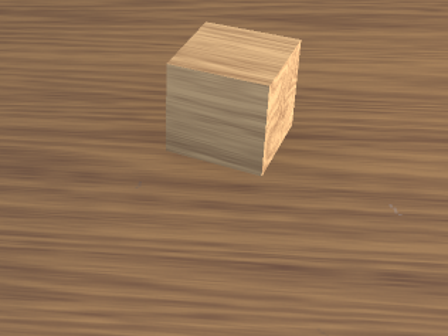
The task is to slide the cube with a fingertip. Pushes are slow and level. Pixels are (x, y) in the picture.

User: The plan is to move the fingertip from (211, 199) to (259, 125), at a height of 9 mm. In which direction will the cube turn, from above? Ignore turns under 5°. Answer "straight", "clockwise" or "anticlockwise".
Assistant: anticlockwise
